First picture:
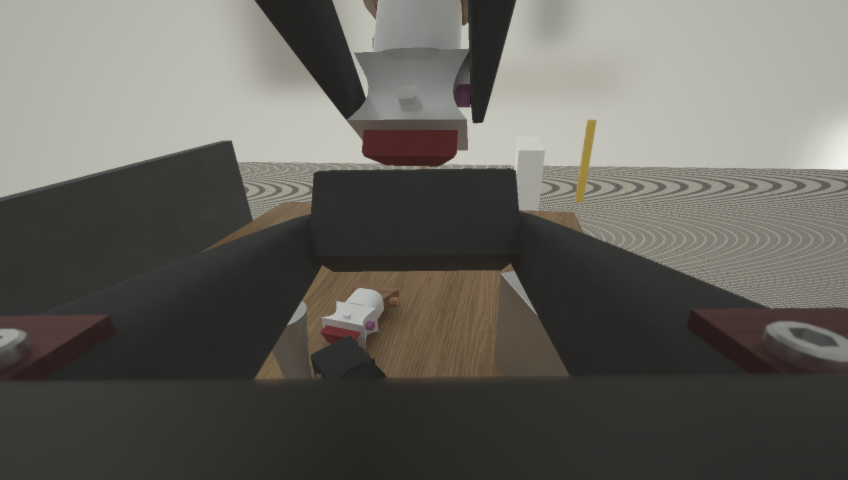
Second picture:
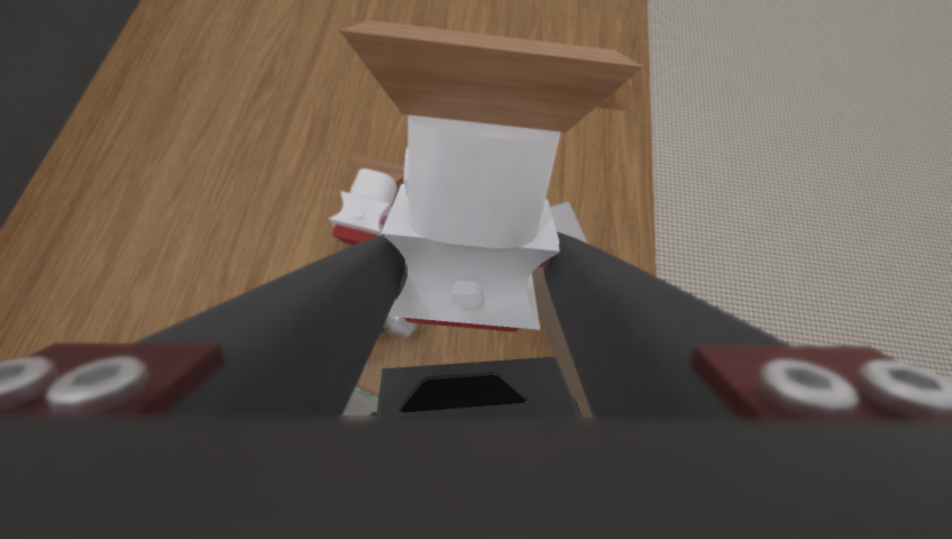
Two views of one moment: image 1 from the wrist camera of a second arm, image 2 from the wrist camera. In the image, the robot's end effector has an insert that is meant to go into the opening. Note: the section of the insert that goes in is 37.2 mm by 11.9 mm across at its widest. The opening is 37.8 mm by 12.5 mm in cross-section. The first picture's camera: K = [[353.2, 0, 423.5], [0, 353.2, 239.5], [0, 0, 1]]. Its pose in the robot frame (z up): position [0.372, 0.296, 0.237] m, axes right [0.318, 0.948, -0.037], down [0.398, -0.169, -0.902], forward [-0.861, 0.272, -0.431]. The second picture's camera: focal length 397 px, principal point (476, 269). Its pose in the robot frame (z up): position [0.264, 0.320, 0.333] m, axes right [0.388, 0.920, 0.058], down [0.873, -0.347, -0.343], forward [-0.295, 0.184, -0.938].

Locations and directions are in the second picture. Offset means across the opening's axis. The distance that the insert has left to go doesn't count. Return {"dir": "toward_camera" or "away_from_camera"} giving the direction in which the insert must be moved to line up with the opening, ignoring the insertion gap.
{"dir": "toward_camera"}

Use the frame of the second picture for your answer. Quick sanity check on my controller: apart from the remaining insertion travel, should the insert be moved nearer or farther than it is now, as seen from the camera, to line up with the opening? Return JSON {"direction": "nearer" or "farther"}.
{"direction": "nearer"}

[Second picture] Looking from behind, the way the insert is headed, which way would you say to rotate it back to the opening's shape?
Counterclockwise.

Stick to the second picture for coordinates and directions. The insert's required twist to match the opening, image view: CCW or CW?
CCW

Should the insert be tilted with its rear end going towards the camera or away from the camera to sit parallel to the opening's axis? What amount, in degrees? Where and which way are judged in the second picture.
away, 6°

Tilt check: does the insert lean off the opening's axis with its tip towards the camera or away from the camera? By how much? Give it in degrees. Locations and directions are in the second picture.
away, 6°

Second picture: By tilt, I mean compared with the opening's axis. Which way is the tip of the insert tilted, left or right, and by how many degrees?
Left, 5 degrees

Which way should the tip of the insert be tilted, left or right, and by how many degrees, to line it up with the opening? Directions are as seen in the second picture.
Right, 5 degrees
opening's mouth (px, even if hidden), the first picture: (404, 186)
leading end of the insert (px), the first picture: (410, 161)
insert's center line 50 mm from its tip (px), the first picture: (418, 45)
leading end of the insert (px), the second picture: (462, 315)
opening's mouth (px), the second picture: (462, 390)
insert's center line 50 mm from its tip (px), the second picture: (478, 171)
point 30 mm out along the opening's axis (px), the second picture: (462, 313)
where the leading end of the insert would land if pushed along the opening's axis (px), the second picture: (462, 355)
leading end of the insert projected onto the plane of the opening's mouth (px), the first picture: (410, 202)
